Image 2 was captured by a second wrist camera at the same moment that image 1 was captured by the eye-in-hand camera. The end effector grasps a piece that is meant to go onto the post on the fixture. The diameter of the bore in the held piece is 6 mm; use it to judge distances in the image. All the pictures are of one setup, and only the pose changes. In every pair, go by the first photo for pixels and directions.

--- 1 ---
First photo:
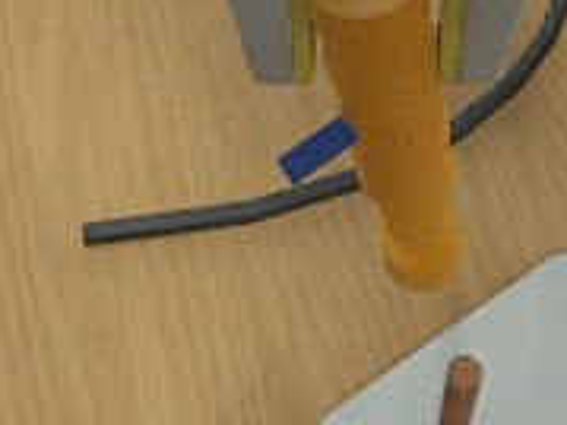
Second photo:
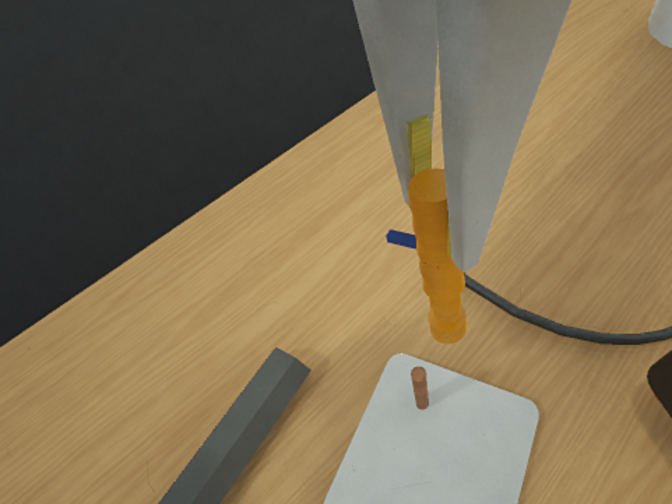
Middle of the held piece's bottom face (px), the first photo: (424, 256)
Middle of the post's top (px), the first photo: (465, 370)
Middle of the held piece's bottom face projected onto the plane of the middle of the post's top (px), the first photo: (422, 273)

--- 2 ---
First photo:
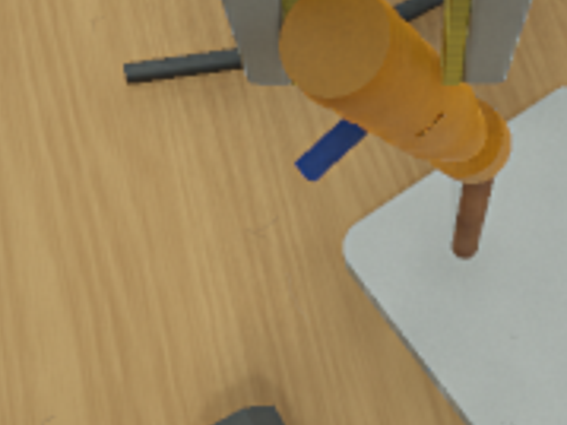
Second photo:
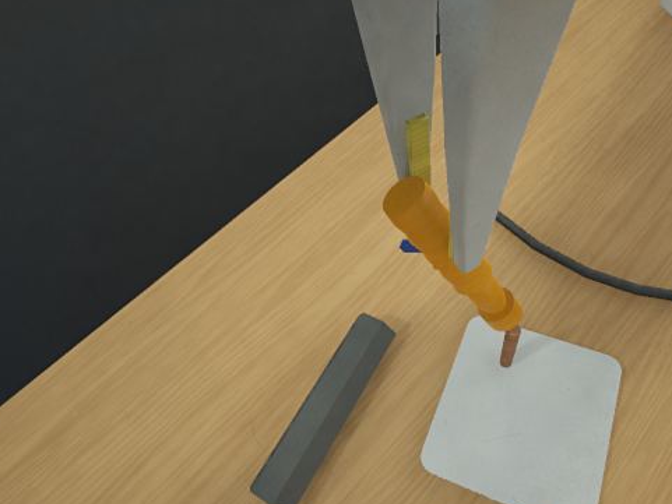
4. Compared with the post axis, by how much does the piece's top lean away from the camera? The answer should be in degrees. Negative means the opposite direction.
-22
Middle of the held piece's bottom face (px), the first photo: (472, 144)
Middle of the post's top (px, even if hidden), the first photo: (482, 158)
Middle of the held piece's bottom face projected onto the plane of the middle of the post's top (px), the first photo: (467, 174)
